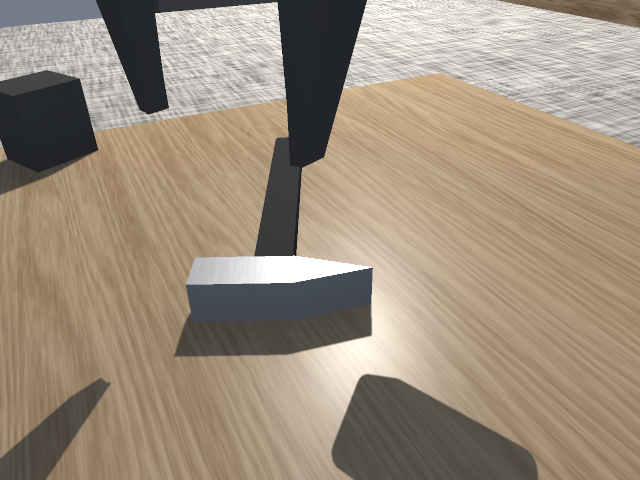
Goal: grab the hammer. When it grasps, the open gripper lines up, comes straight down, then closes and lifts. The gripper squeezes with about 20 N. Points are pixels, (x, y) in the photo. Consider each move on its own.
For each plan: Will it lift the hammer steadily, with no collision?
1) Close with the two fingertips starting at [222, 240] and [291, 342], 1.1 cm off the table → Yes.
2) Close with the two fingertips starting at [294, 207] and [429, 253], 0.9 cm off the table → No.
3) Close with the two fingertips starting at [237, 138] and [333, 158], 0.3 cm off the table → No.
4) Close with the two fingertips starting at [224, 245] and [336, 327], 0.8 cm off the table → Yes.
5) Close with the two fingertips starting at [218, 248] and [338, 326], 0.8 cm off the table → Yes.
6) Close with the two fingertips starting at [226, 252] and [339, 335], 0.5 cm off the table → Yes.
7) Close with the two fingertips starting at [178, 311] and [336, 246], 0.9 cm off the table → Yes.
